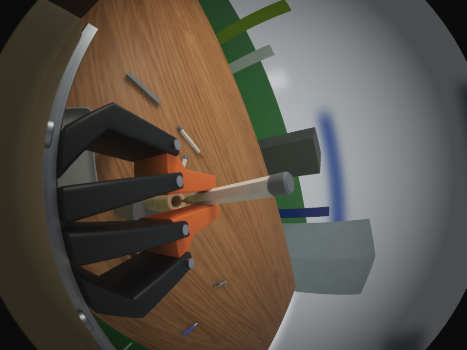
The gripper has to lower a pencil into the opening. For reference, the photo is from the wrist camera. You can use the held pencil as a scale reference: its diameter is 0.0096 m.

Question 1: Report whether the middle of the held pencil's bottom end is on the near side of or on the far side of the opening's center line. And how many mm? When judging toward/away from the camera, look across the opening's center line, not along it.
Far side, 0.9 mm

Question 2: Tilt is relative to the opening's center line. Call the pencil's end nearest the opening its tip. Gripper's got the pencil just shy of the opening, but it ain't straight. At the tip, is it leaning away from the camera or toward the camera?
Away

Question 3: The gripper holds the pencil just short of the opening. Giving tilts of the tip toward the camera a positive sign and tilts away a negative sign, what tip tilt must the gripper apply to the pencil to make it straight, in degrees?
+8°
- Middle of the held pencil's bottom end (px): (181, 201)
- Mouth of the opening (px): (177, 201)
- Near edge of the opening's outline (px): (171, 201)
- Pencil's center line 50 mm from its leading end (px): (223, 194)
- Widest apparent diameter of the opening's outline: 12 px
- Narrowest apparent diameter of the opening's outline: 10 px
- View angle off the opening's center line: 34 degrees
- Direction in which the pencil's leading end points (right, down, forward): [-0.71, 0.20, 0.68]
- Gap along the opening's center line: 5.7 mm
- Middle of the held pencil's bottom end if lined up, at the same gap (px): (180, 201)
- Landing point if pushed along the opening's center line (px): (177, 201)
